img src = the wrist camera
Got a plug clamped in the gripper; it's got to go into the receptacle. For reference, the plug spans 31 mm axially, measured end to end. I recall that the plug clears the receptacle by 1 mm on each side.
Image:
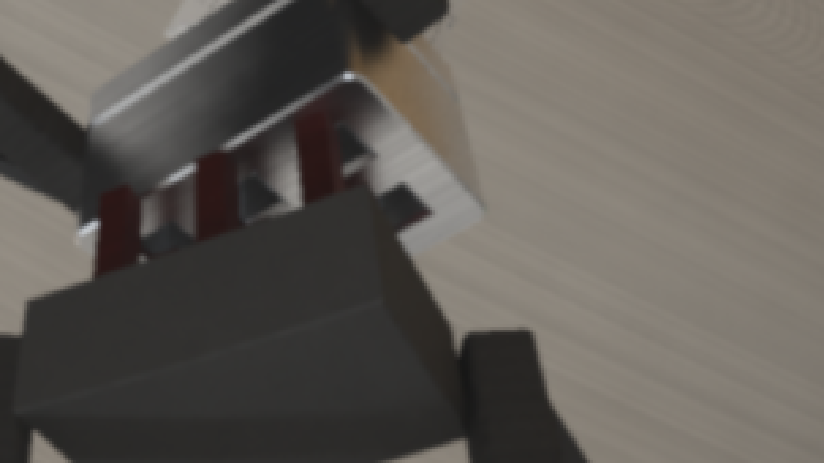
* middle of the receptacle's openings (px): [281, 230]
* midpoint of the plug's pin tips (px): [240, 197]
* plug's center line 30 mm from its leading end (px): [247, 419]
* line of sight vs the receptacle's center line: 47°

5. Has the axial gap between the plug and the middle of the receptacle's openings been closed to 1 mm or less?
yes
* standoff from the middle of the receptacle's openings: 0.1 mm
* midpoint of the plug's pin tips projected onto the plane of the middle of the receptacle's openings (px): [240, 196]
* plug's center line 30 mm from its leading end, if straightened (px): [247, 419]

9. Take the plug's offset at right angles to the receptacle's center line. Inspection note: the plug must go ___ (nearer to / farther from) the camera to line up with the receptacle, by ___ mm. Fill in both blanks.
Farther from, 6.0 mm

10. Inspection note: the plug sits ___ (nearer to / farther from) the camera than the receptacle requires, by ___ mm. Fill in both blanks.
Nearer to, 6.0 mm

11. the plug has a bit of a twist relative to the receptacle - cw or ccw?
cw

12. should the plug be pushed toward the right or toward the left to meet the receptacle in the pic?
toward the right

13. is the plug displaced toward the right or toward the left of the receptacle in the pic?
toward the left

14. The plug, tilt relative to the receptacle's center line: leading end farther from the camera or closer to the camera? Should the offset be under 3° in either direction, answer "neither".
neither

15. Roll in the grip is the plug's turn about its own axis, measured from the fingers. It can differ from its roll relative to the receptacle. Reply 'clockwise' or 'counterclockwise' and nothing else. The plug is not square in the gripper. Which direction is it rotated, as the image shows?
counterclockwise

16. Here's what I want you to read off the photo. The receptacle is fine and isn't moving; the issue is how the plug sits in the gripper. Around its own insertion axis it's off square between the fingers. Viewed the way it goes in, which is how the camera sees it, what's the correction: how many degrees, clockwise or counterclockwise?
27 degrees clockwise

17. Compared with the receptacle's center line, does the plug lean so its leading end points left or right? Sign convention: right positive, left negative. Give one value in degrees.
0
